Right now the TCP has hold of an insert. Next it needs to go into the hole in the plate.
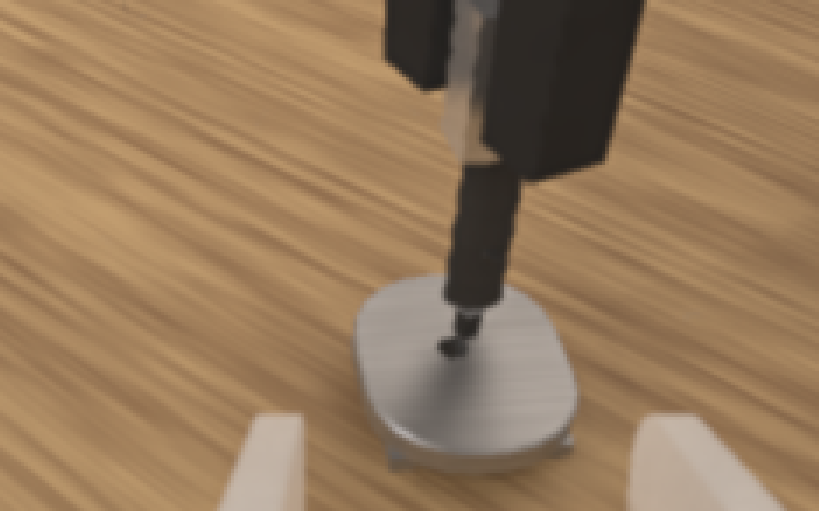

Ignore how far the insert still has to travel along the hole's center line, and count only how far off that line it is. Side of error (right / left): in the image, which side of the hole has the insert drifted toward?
Right

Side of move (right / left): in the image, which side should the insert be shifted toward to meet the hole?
Left

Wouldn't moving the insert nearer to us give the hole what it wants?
Yes

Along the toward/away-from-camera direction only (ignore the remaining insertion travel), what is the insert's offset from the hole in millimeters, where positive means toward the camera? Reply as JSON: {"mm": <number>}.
{"mm": -3.0}

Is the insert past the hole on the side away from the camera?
Yes
